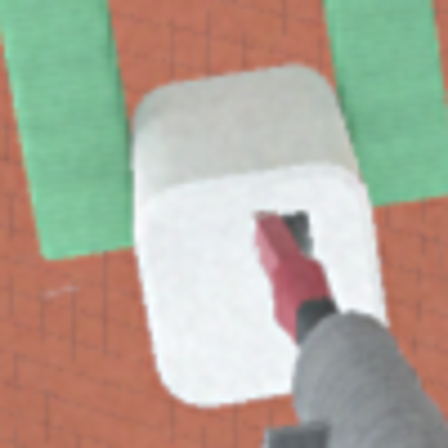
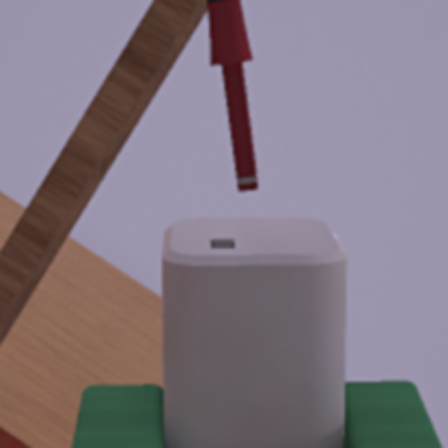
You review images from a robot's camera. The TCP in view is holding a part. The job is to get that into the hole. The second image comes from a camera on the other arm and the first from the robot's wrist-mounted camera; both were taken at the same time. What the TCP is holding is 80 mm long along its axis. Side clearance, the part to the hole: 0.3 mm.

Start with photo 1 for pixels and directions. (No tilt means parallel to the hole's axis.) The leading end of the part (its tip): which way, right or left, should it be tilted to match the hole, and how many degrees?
Right, 7°

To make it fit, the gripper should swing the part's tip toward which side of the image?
Right

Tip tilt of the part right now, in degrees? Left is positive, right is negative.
+7°

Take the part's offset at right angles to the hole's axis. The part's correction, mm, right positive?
2.8 mm

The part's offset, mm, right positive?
-2.8 mm

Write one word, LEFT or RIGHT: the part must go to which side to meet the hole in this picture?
RIGHT

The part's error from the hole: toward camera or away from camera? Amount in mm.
Toward camera, 4.2 mm.
